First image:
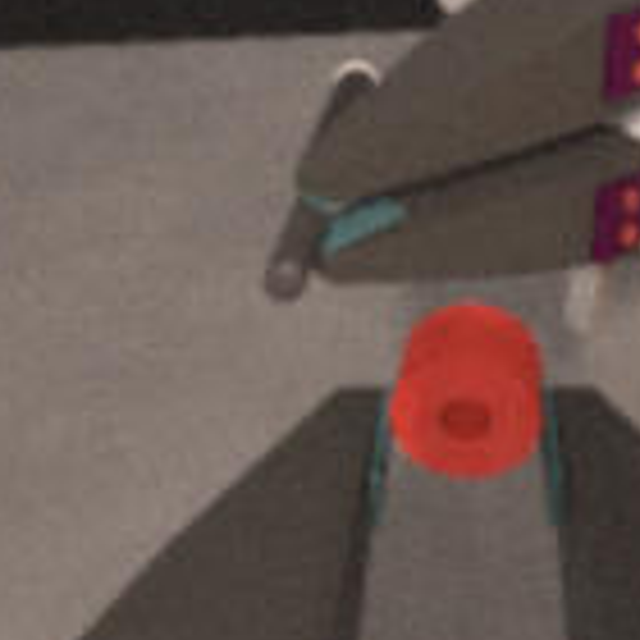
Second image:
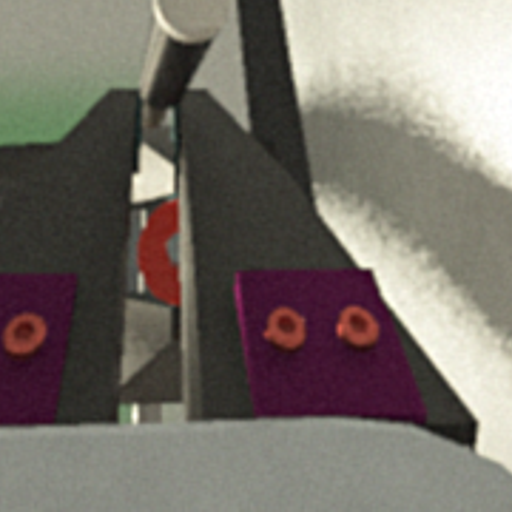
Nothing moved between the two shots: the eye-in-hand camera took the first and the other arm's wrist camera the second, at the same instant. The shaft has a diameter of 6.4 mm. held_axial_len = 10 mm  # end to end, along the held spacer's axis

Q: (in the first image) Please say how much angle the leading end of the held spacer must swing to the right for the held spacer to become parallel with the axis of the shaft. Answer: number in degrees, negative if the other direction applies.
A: -3.7
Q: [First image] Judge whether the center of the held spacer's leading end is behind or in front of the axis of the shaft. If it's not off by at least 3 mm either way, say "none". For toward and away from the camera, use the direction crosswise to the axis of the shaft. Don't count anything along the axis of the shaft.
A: behind
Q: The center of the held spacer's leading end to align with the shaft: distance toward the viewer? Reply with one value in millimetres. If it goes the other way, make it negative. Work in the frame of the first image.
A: 3.8
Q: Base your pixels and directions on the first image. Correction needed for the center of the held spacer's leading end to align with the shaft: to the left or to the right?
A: left
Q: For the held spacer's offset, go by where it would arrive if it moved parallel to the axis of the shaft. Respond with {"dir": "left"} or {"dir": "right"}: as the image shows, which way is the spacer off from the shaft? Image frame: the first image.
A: {"dir": "right"}
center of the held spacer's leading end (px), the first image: (472, 361)
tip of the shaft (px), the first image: (282, 287)
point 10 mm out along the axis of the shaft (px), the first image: (267, 328)
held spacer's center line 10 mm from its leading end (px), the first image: (465, 416)
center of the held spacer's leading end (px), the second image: (180, 250)
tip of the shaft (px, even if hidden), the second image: (151, 115)
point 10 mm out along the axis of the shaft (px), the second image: (149, 122)
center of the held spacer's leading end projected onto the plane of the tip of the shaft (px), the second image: (183, 250)
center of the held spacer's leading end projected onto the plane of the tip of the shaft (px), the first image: (473, 339)
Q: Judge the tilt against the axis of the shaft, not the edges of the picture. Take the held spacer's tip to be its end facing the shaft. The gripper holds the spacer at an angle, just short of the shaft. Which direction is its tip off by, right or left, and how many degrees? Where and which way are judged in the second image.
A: Left, 7.2 degrees
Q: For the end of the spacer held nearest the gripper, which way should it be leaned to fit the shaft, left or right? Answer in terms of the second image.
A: left
